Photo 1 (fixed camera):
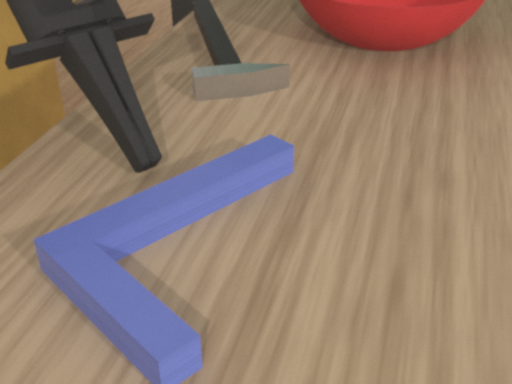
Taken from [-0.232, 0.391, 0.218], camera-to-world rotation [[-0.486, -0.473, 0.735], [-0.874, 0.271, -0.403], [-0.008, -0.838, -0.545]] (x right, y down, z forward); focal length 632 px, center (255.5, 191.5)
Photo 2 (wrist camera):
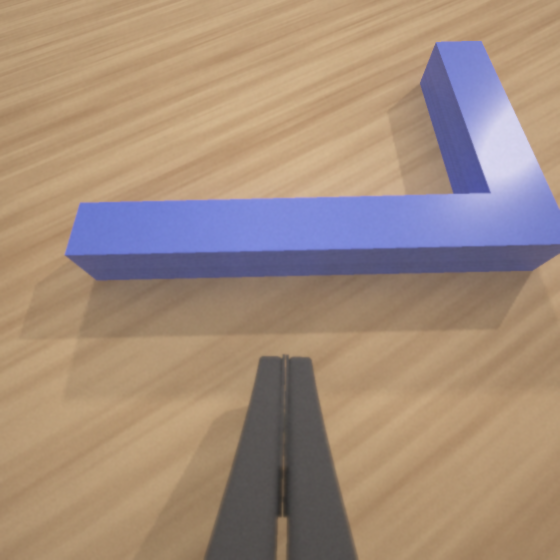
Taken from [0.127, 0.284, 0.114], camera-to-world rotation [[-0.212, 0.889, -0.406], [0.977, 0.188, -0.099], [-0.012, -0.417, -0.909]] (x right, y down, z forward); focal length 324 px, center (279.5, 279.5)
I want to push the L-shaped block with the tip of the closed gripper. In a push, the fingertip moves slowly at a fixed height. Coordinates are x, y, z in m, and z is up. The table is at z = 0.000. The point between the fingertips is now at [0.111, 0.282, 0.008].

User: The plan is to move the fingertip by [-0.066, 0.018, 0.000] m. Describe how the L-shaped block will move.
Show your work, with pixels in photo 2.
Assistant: The push goes from [285, 374] to [364, 215].
In photo 2, it goes mostly up.
The center of mass is at [376, 194]. Projected to the push's height, it's at [374, 198].
The push's line passes through the center of mass.
Pushing up, through the center of mass, slides it with almost no turn.
Answer: It slides along with almost no turn.
